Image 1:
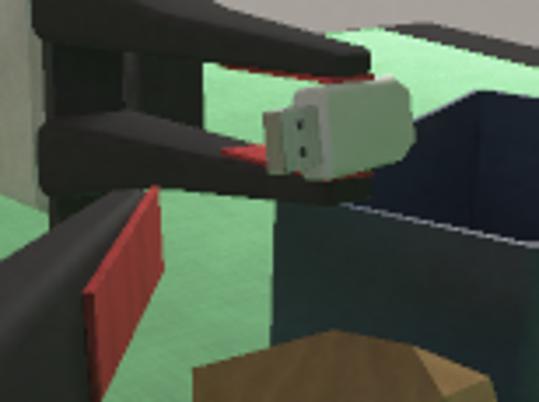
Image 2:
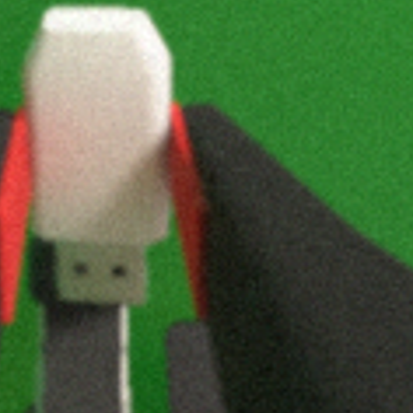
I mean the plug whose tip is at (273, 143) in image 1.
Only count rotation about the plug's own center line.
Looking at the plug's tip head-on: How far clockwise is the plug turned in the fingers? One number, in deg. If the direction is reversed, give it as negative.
-7
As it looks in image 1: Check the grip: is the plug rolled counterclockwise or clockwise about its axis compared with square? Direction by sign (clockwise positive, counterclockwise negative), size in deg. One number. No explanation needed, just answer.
-7
